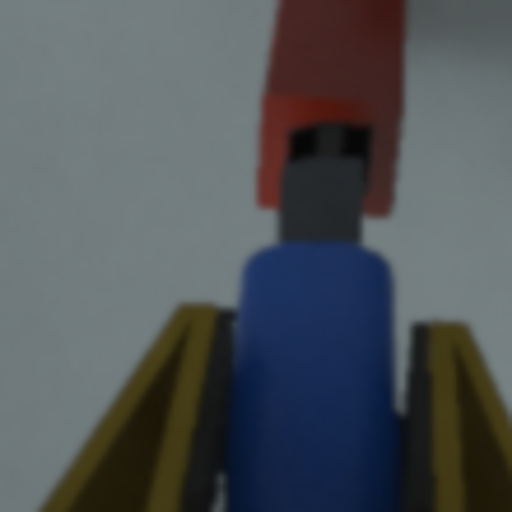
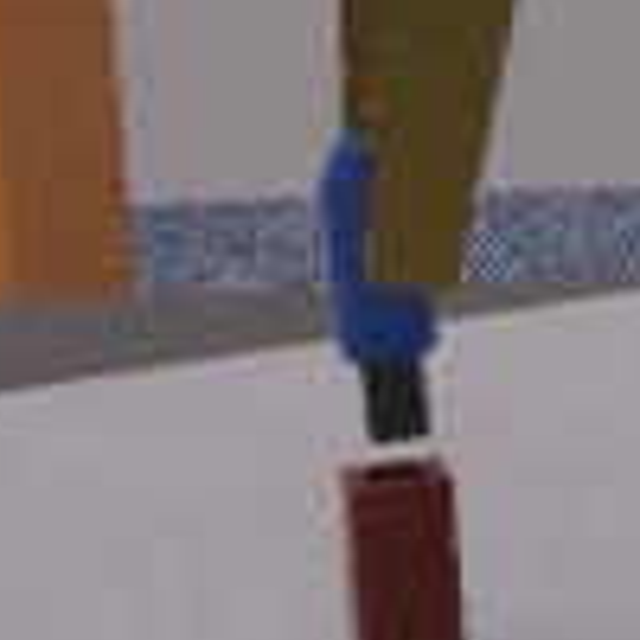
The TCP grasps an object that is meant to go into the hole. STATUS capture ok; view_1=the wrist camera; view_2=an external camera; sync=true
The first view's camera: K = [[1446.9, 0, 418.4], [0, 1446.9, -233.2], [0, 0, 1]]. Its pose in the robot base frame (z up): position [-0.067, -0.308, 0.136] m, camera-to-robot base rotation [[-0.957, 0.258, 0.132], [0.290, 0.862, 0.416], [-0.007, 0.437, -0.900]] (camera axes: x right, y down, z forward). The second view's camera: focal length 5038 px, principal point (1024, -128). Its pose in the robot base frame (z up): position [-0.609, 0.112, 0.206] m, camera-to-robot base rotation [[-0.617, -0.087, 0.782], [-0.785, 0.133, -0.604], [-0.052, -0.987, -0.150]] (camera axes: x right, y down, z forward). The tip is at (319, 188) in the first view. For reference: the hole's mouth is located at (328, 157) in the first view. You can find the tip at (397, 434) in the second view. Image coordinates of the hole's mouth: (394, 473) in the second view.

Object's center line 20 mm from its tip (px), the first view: (314, 372)
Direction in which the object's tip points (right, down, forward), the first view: [-0.04, -0.48, 0.87]
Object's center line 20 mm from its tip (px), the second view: (381, 292)
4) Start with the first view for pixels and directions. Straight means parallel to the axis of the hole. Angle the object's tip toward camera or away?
away
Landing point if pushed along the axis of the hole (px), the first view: (323, 150)
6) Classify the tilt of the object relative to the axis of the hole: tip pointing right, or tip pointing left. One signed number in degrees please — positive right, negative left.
-3
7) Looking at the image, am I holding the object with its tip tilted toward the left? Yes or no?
Yes
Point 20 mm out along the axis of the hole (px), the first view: (313, 321)
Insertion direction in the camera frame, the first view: [0.01, -0.44, 0.90]
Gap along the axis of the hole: 5.2 mm
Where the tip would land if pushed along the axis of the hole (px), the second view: (400, 471)
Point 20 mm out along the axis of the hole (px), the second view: (384, 329)
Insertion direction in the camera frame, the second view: [0.05, 0.99, 0.15]
